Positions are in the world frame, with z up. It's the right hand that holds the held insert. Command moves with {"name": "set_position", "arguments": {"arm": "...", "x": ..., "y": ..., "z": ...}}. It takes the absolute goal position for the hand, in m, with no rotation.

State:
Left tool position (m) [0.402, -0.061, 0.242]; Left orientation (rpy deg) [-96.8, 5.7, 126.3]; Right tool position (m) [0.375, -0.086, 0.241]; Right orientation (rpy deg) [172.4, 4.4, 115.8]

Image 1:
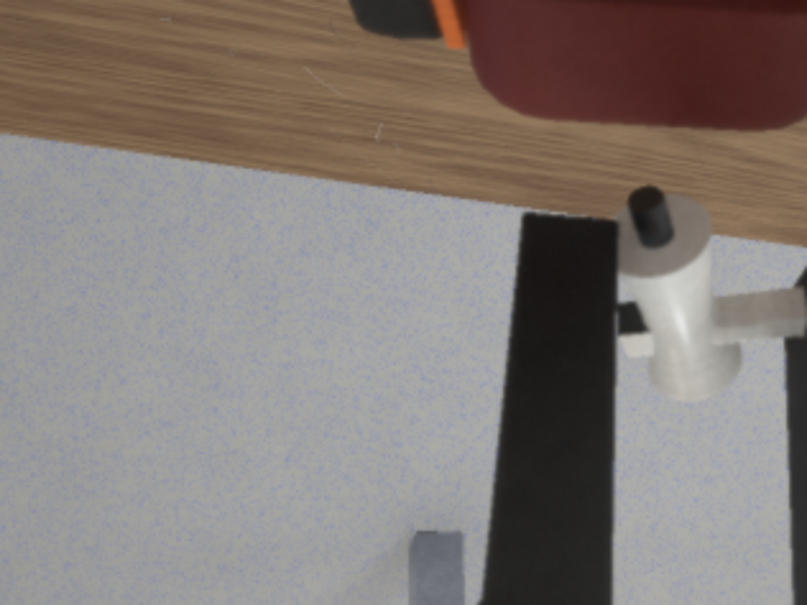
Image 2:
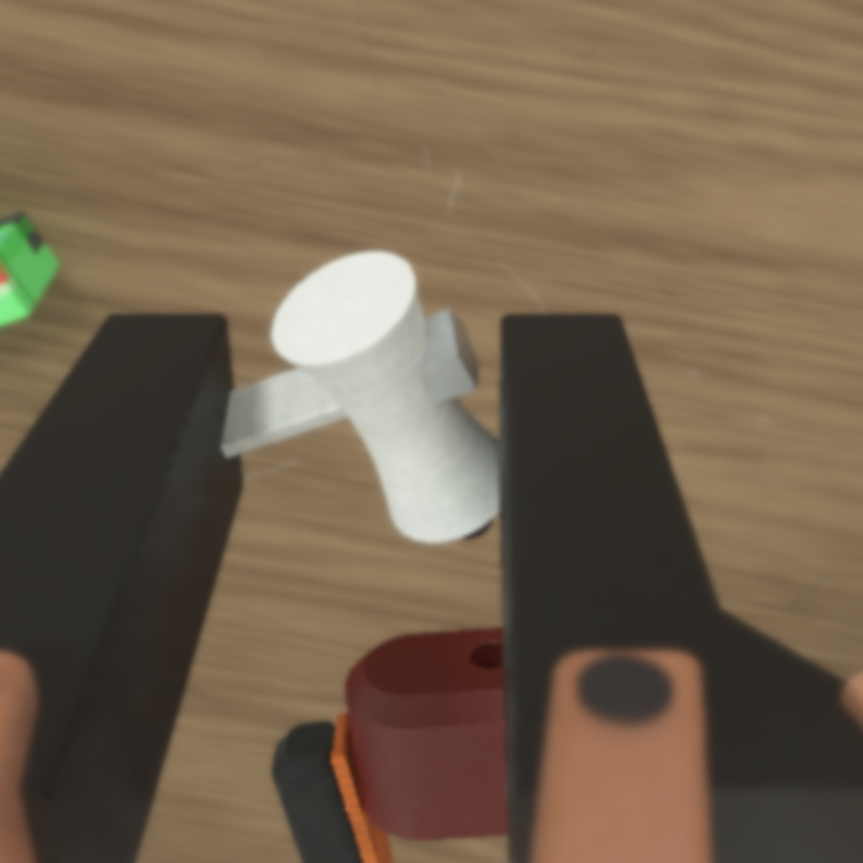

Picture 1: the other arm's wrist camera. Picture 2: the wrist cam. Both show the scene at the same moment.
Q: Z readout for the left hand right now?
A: 0.242 m
